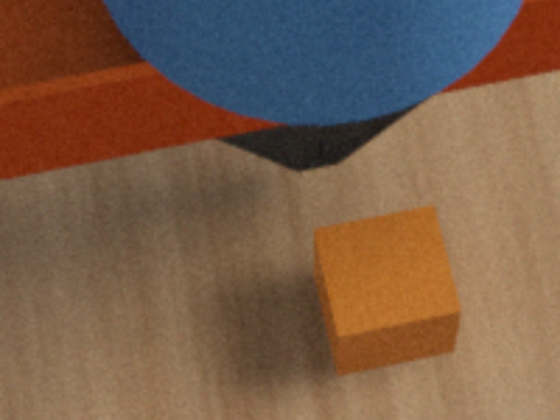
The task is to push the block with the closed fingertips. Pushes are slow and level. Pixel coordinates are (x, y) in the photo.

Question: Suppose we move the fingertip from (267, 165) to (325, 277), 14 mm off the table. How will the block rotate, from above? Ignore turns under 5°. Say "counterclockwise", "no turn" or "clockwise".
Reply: counterclockwise
